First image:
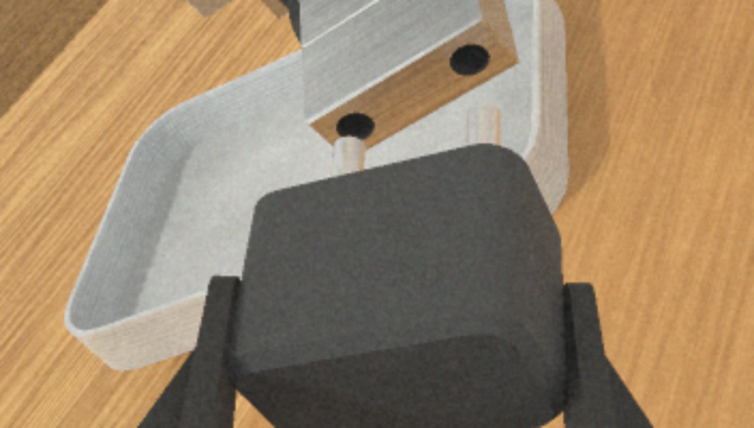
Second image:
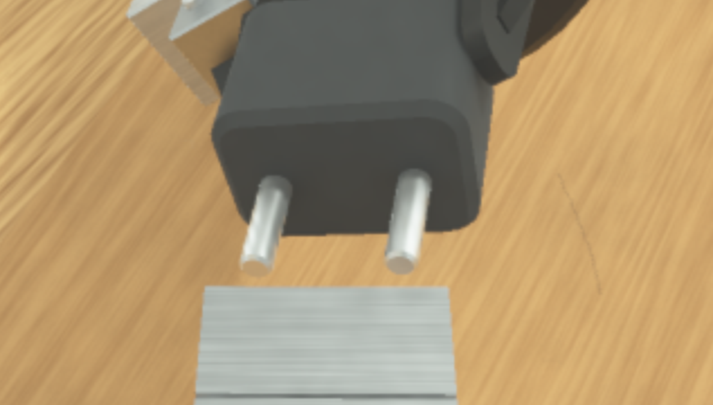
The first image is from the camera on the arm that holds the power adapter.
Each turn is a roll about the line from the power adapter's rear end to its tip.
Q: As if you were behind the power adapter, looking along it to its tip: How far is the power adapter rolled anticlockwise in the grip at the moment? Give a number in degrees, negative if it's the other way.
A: 23
